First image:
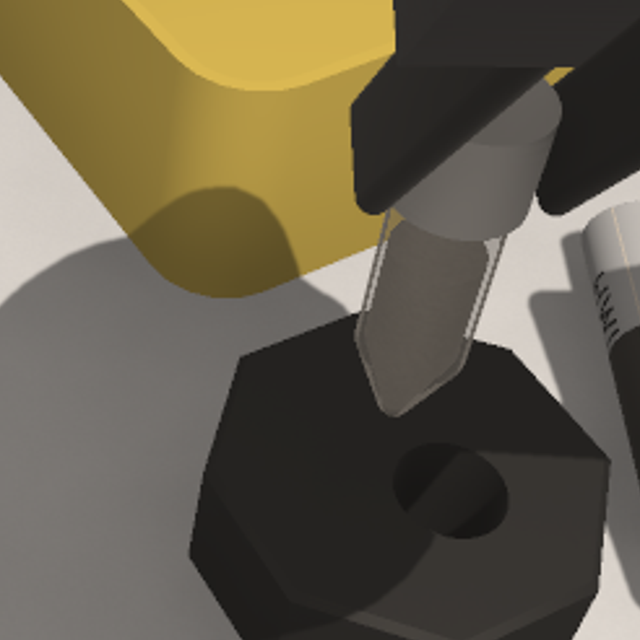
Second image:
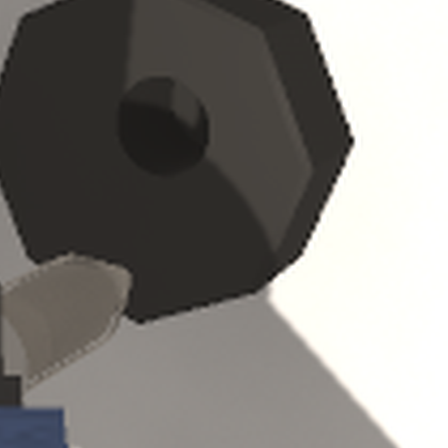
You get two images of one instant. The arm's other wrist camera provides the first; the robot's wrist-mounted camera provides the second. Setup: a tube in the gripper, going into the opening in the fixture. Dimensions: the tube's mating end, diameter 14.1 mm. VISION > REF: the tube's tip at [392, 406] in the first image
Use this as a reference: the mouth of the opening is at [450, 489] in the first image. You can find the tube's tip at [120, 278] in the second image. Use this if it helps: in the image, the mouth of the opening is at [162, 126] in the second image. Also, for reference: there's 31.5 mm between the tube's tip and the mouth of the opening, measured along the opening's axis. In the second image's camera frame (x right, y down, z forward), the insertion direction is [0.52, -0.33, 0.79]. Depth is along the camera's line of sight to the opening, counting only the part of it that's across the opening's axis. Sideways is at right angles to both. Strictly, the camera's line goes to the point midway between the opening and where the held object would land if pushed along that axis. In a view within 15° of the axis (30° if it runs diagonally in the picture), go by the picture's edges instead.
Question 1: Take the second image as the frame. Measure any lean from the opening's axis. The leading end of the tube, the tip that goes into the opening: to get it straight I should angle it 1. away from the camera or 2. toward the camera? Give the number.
1

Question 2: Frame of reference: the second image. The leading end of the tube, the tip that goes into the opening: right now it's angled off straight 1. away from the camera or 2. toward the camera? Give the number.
2

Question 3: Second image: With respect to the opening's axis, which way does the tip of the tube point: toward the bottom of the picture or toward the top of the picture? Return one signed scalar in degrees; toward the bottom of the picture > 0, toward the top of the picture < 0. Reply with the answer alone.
+1.7

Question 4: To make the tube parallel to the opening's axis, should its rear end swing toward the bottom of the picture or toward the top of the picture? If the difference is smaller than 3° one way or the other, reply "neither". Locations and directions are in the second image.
neither
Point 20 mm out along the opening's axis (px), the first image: [480, 410]
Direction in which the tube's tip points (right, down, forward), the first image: [-0.01, 0.74, 0.67]
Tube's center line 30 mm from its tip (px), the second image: [13, 338]
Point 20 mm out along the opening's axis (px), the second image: [109, 150]
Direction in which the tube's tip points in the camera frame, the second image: [0.55, -0.32, 0.77]
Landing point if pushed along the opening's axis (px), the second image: [201, 226]
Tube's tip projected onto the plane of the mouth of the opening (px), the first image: [351, 534]
